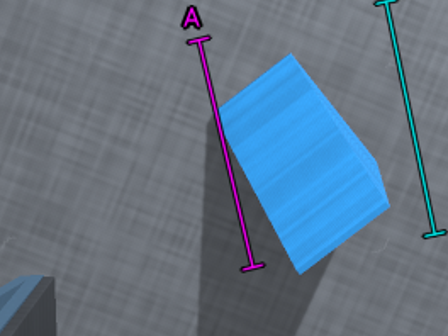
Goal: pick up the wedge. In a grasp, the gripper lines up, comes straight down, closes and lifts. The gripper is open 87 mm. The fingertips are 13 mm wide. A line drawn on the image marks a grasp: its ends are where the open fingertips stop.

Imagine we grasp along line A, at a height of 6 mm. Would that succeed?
No
